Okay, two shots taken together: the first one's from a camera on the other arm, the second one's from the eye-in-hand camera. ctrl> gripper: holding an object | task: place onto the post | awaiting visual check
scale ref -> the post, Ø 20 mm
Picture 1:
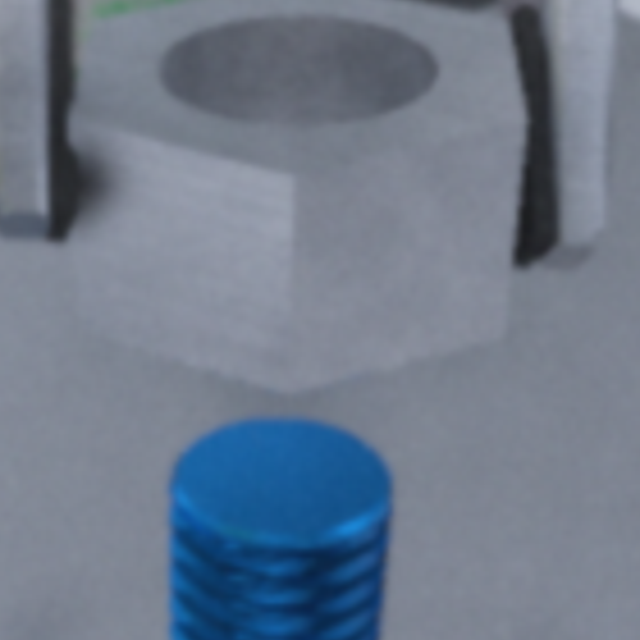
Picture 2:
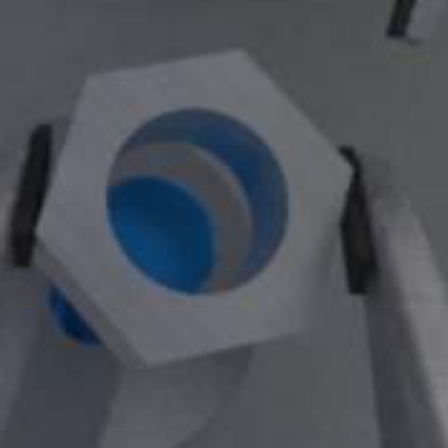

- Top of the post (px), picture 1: (282, 473)
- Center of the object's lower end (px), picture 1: (291, 277)
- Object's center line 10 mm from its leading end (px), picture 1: (294, 157)
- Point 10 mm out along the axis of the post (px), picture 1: (287, 371)
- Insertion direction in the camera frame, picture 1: [0.01, 0.75, 0.66]
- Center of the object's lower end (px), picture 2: (171, 222)
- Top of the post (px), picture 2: (149, 242)
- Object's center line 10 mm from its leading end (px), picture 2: (186, 209)
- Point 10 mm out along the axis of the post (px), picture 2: (160, 232)
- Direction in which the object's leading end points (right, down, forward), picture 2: [-0.12, 0.32, 0.94]
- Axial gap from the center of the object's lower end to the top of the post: 18.5 mm
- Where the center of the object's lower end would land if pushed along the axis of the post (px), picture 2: (150, 243)
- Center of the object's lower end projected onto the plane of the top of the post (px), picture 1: (281, 473)
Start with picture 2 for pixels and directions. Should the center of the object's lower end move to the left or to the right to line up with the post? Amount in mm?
0.0 mm
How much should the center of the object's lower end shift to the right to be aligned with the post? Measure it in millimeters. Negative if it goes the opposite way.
0.0
